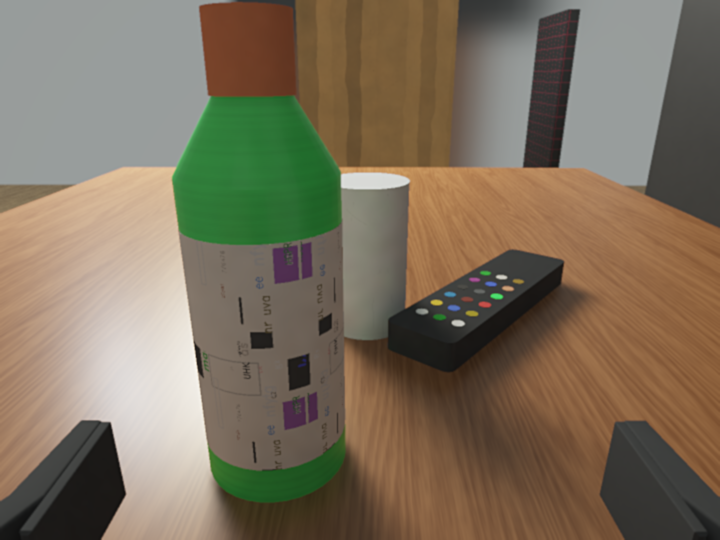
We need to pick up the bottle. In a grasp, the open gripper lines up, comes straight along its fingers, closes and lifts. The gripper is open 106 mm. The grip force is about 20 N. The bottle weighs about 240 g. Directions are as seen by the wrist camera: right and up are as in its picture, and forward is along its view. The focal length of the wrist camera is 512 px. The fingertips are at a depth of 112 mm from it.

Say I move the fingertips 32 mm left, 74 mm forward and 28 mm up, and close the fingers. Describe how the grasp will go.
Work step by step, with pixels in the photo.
Open fingertips: (126, 306) and (419, 305)
Their height above the table: 70 mm
Way in: clear.
The fingers overlap it by 22 mm from their tips.
Width at the pads: 54 mm
Once gripped, the pads press on it about 10° from head-on.
Weight: about 240 g
Center of mass: (267, 299)
The pads can hold that.
Answer: It's held firmly, and lifts cleanly.

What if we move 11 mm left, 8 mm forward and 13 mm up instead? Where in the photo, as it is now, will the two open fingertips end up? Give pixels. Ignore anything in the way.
(88, 389) and (540, 389)

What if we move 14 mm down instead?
(120, 521) and (605, 521)

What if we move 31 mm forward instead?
(172, 417) and (552, 417)

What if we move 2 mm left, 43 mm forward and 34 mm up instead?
(181, 293) and (531, 292)
